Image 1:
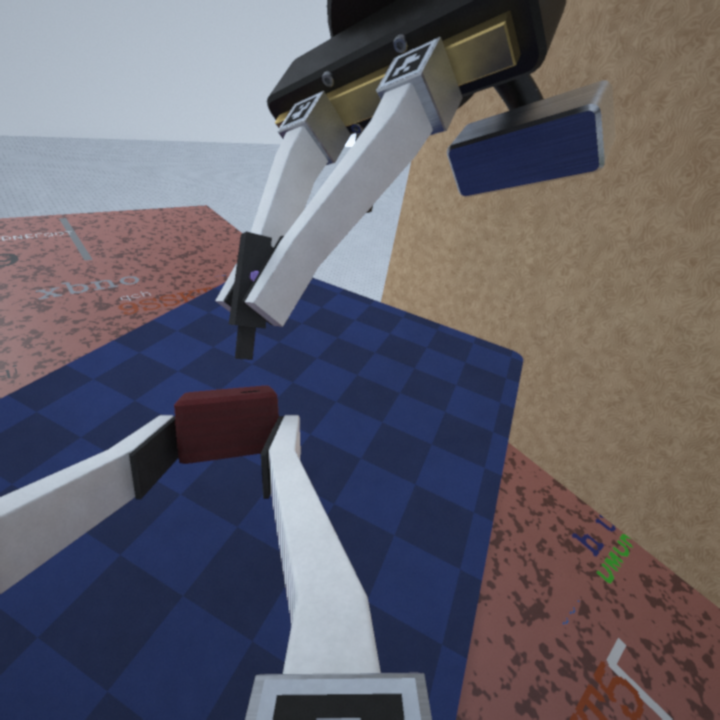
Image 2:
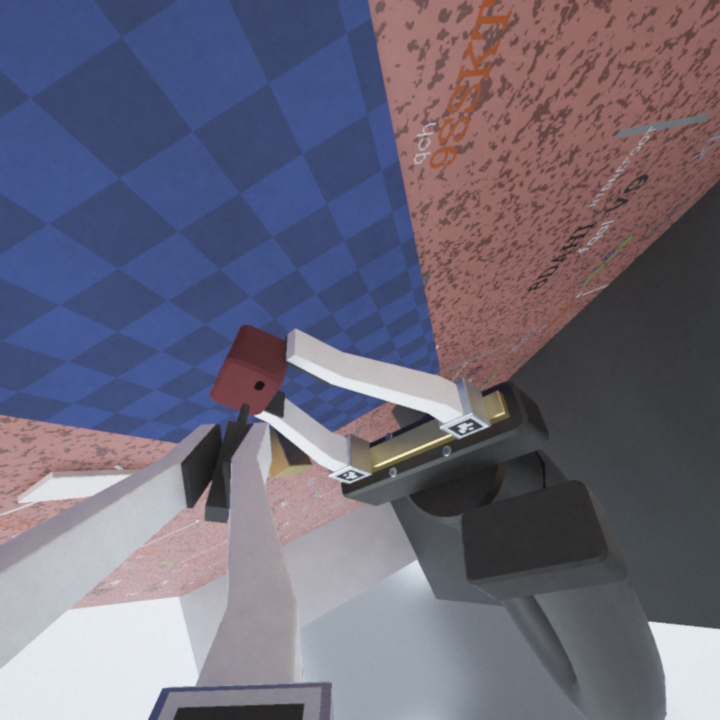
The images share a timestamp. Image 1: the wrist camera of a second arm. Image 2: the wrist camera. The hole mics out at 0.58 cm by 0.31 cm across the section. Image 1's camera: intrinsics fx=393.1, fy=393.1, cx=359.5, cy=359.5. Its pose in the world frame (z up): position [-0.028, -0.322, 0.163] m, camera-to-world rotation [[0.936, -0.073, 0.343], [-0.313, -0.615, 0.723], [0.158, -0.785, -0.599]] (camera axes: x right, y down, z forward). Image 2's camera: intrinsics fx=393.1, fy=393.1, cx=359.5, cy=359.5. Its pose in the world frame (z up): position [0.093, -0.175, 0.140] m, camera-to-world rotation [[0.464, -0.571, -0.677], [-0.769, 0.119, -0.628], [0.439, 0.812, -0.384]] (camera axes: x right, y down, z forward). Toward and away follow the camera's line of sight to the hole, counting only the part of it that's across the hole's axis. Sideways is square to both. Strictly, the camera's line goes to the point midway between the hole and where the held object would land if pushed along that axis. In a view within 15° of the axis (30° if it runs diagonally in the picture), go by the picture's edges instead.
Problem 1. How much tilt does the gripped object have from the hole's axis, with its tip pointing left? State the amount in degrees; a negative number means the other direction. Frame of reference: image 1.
9.5

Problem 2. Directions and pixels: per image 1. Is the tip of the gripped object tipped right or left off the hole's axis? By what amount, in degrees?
Left, 9.5°

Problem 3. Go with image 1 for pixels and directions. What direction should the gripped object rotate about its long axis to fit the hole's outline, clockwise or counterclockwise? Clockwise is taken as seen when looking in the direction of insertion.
Clockwise

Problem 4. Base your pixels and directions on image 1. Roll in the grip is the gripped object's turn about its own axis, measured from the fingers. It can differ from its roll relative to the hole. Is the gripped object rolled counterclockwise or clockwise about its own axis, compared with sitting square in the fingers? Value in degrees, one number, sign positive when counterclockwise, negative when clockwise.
-16.8

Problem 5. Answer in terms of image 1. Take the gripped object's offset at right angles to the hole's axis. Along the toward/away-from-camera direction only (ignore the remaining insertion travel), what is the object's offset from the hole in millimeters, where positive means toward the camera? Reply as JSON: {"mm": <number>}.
{"mm": -2}

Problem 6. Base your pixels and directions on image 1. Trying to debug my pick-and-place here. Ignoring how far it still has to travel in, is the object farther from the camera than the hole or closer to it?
Farther
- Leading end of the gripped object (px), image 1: (243, 359)
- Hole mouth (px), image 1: (250, 391)
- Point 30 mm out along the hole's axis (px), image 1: (242, 290)
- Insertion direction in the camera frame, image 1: [0.05, 1.00, 0.07]
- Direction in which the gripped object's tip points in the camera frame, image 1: [-0.11, 0.99, 0.05]
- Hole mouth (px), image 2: (259, 385)
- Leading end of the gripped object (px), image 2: (245, 408)
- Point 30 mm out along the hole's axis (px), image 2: (233, 465)
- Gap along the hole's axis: 10 mm
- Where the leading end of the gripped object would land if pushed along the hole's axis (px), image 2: (253, 385)
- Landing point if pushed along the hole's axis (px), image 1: (246, 391)

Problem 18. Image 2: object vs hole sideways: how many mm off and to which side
2 mm, left

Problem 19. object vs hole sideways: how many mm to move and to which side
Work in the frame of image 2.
2 mm, right

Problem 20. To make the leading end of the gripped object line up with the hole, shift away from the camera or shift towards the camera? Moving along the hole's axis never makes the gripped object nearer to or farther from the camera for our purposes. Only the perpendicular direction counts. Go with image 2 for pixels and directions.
Towards

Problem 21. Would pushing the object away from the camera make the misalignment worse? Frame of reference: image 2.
Yes
